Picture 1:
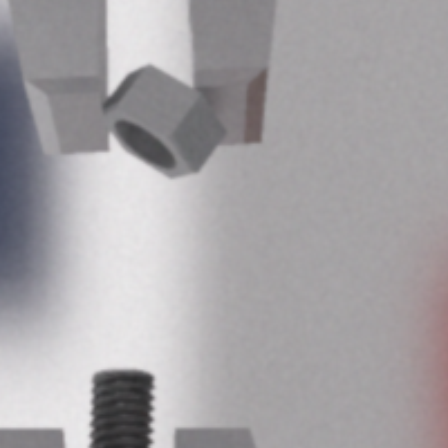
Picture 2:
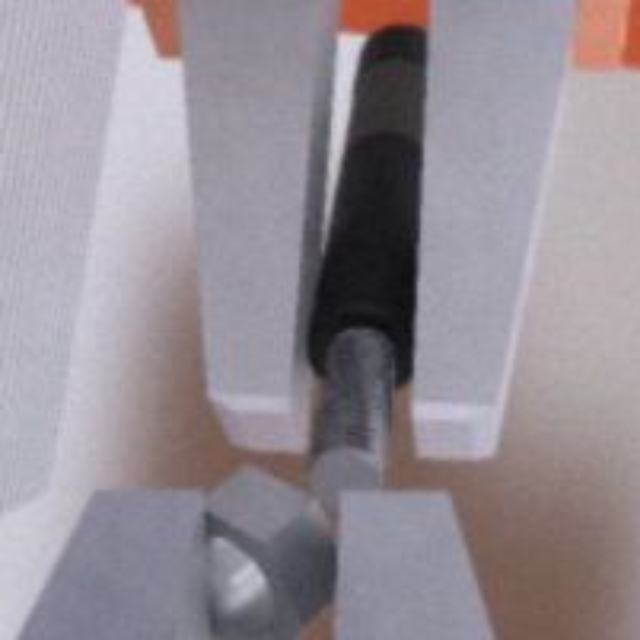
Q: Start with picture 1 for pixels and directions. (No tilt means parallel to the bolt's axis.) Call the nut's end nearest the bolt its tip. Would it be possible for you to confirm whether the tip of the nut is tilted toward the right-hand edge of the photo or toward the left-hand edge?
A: It is tilted toward the left-hand edge.

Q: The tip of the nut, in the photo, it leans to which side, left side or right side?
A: left

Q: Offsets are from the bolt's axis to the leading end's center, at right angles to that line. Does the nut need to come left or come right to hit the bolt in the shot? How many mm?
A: Left, 1 mm

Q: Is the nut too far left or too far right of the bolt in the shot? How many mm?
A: Right, 1 mm

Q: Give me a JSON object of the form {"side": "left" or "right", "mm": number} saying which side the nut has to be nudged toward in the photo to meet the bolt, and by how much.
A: {"side": "left", "mm": 1}

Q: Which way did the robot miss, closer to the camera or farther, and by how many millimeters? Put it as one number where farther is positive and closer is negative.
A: -10 mm
